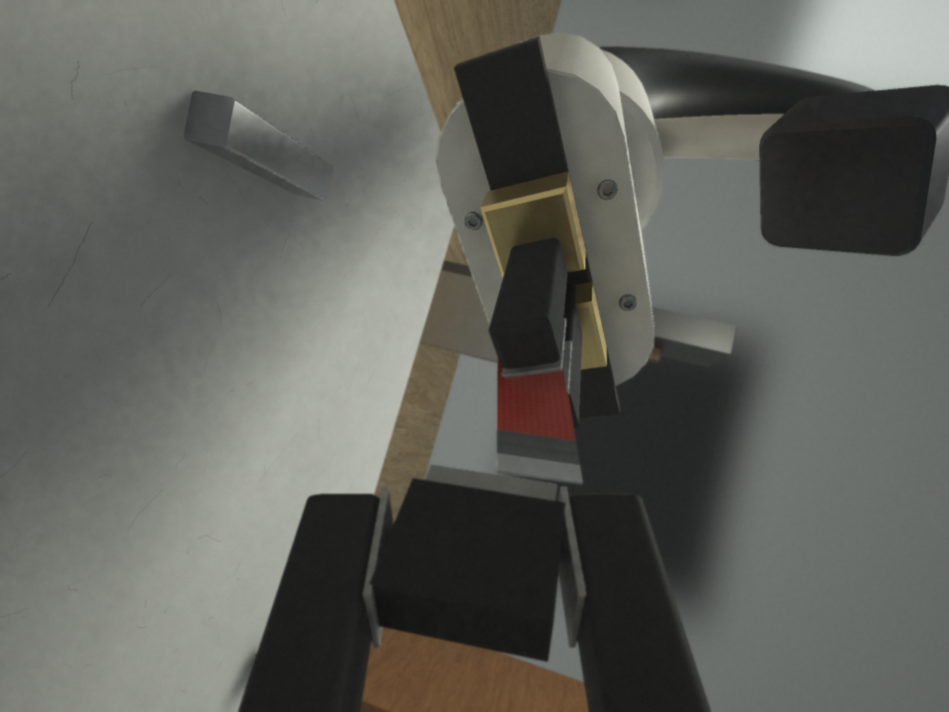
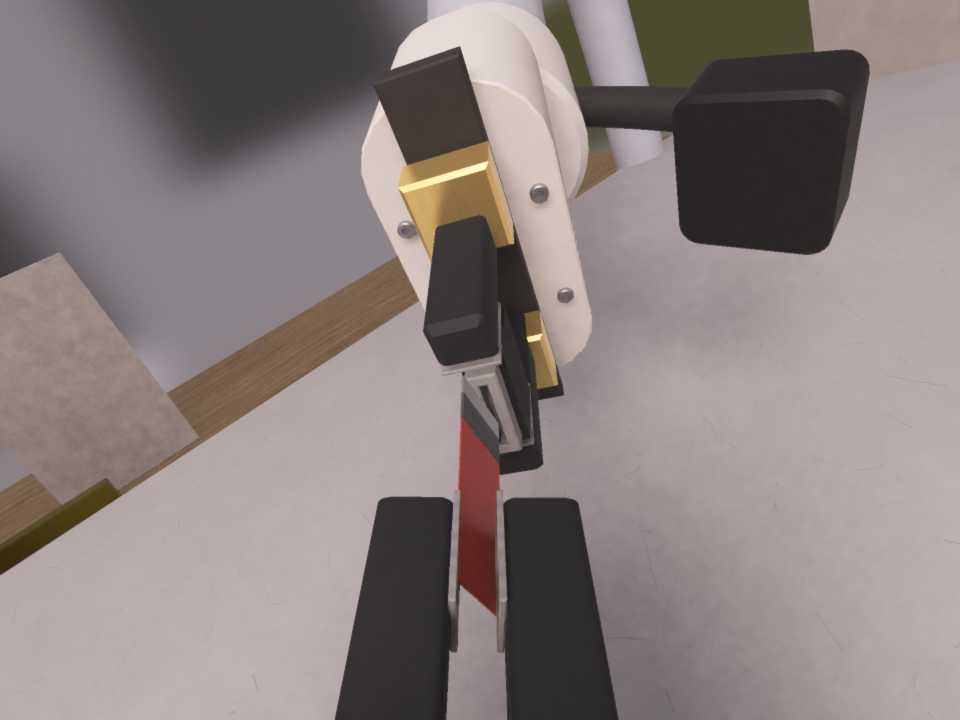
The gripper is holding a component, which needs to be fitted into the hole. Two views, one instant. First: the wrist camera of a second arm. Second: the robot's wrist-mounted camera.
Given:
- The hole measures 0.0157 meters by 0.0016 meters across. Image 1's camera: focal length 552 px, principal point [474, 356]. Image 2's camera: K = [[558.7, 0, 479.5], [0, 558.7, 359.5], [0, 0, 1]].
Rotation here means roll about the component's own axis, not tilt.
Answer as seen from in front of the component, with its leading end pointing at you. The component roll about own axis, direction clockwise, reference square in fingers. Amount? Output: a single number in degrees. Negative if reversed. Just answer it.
26.9
